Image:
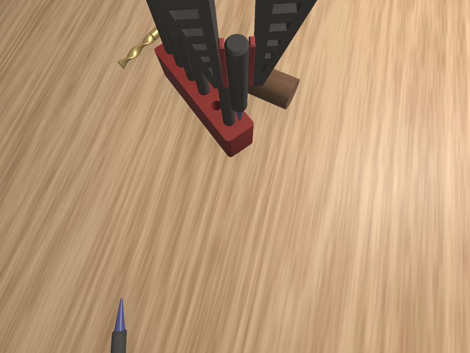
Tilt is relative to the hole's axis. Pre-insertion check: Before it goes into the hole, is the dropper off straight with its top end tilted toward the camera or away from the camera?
Its top end is tilted 8° toward the camera.

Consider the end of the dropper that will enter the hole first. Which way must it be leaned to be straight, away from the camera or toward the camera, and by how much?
Toward the camera, 8°

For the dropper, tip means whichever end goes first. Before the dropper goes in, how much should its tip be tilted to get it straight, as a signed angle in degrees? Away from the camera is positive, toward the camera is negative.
-8°

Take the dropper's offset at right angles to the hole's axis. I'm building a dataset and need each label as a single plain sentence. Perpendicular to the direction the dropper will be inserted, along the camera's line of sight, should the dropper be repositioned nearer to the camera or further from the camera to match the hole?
It should be repositioned further from the camera.

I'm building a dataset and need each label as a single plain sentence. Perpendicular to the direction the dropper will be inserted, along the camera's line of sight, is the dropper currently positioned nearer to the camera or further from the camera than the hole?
It is positioned nearer to the camera.

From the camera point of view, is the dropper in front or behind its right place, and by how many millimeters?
In front, 29 mm

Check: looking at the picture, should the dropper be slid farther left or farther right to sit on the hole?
Farther left

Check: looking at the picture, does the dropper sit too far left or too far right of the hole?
Too far right
